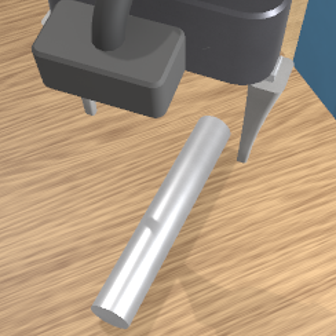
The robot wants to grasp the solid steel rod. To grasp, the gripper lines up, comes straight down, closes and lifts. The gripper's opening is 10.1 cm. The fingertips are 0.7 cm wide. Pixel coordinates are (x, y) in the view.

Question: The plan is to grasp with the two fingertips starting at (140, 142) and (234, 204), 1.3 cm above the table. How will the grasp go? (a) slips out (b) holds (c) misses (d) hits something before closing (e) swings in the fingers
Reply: e
